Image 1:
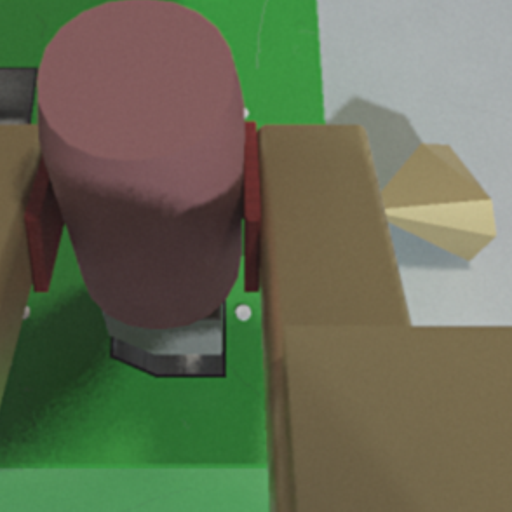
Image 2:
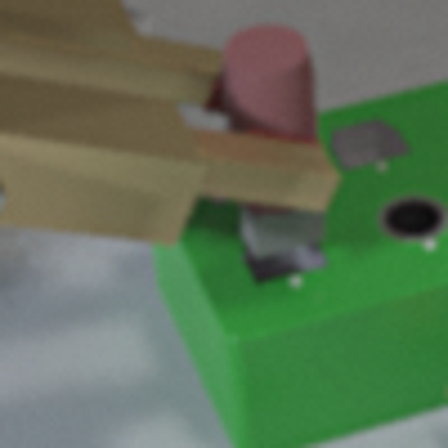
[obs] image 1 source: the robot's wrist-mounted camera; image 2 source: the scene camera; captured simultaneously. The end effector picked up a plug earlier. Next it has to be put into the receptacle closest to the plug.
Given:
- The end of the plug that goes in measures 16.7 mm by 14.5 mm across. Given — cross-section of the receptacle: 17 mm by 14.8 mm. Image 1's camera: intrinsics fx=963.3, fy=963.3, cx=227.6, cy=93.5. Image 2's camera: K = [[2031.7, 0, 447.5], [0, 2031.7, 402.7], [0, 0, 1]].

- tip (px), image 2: [279, 230]

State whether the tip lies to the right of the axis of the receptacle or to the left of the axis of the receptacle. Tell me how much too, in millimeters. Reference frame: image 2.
0.0 mm
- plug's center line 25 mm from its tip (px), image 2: [273, 143]
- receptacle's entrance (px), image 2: [281, 254]
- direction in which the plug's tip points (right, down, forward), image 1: [0.00, 0.56, 0.83]
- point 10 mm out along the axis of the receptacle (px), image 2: [279, 221]
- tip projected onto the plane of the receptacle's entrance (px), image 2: [281, 254]
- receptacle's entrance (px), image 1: [169, 313]
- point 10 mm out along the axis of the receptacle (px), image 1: [165, 285]
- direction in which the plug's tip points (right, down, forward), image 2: [0.00, 0.70, 0.72]
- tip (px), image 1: [167, 292]
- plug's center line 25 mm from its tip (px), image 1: [154, 205]
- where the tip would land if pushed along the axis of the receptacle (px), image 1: [169, 313]
